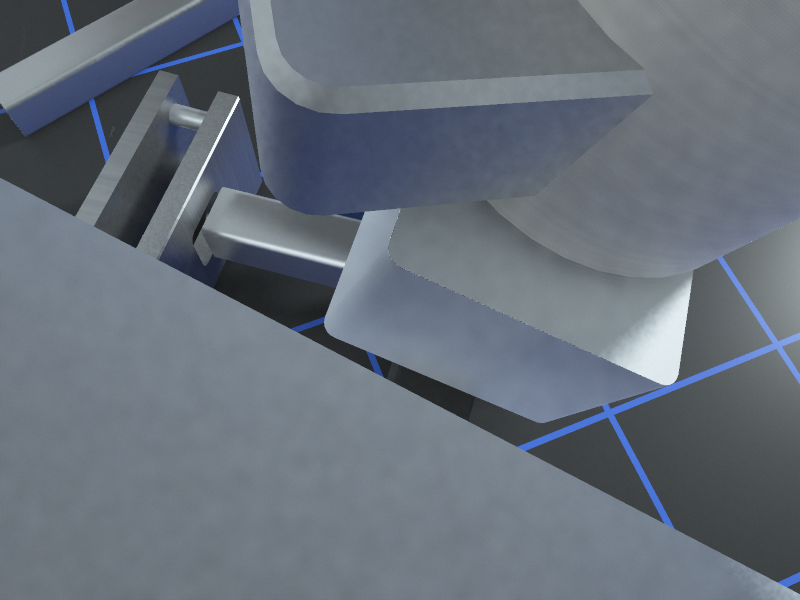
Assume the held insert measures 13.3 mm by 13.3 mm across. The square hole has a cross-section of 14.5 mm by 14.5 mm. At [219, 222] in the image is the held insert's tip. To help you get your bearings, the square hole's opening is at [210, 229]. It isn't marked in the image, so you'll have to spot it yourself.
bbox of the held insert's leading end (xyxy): [200, 184, 236, 259]
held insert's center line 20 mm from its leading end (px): [297, 242]
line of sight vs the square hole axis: 68 degrees
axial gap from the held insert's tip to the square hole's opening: 1.8 mm
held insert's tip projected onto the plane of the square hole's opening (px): [212, 220]
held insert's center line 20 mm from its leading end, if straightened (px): [298, 244]
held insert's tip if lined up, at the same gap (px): [217, 231]
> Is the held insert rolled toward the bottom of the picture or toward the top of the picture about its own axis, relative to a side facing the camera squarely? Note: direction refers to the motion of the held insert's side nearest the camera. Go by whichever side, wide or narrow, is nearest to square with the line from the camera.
up
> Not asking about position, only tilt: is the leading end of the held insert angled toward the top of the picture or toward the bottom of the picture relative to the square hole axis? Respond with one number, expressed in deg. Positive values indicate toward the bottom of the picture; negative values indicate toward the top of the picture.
1
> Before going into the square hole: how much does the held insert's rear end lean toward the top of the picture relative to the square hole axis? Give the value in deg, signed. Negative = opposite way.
1
